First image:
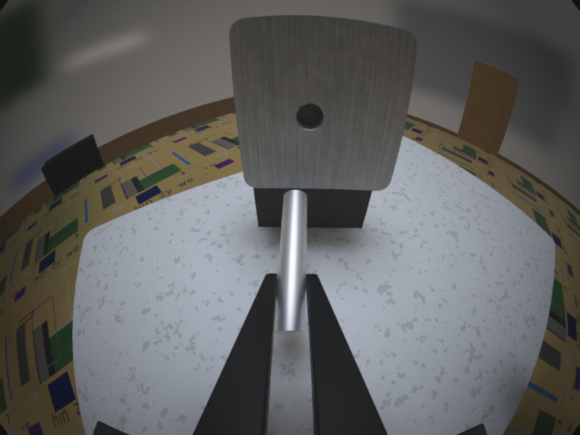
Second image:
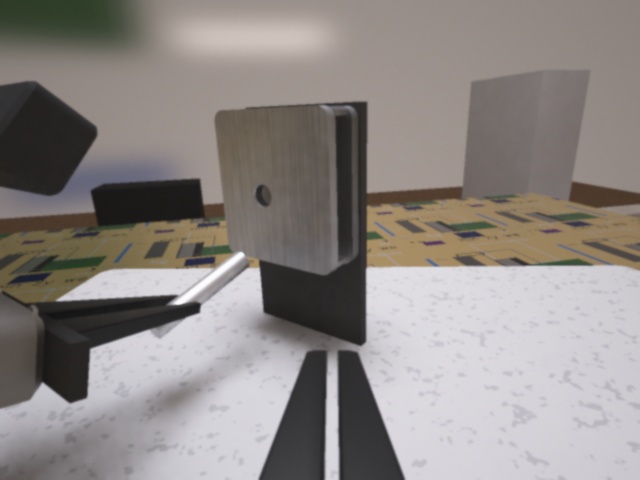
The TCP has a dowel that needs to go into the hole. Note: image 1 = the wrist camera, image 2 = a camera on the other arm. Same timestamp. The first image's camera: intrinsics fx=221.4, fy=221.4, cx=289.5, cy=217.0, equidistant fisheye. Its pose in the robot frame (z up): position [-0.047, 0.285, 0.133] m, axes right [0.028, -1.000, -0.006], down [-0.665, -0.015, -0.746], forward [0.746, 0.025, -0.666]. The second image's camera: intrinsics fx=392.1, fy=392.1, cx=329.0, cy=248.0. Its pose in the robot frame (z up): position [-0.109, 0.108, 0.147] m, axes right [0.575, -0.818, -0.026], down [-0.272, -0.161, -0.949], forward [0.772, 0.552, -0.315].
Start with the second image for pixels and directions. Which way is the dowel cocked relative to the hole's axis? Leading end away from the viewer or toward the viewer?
toward

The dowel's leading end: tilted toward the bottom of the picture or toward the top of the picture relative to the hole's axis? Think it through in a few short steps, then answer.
Leading end at (242, 259)
50 mm back along its center line: (177, 311)
If it were straight, that would be at (170, 288)
The difference has a component of 24.9 px toward the bottom of the picture
At about 1.88 px/mm, that's 24.9 / 1.88 = 13.2 mm
Its tail end leans asin(13.2 / 50) = 15° that way, so its leading end points toward the top of the picture
Answer: up

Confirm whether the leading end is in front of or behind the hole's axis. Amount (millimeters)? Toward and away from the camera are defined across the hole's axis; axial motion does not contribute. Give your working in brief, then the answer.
The second image: leading end at (242, 259), hole at (262, 195)
The first image: leading end at (295, 197), hole at (310, 117)
Let g be the gap along the axis, d the offset away from the second image's camera, and s the offset downward in the second image
s ≈ 33.5 mm
In the second image it looks 21.9 mm out along the axis: 0.72 g + 0.69 d - 0.07 s = 21.9
In the first image it looks -14.7 mm across the axis (right is positive): -0.99 d + 0.13 s = -14.7
Solving: g = 15.2 mm, d = 19.2 mm
Answer: behind, 19.2 mm
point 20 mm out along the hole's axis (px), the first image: (312, 130)
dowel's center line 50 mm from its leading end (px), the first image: (291, 295)
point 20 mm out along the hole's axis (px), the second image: (237, 201)
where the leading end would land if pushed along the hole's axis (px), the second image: (259, 253)
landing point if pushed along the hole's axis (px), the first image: (295, 181)
